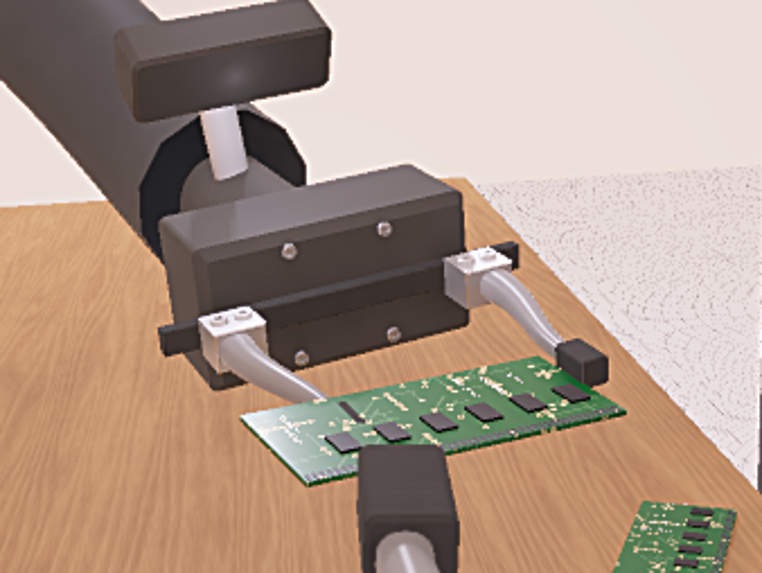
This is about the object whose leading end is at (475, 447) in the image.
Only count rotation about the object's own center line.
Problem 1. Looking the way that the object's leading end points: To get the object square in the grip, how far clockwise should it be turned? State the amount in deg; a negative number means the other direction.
5.7

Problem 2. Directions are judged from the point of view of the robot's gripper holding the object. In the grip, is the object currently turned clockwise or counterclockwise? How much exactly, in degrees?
counterclockwise, 5.7°

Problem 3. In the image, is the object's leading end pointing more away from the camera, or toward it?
toward
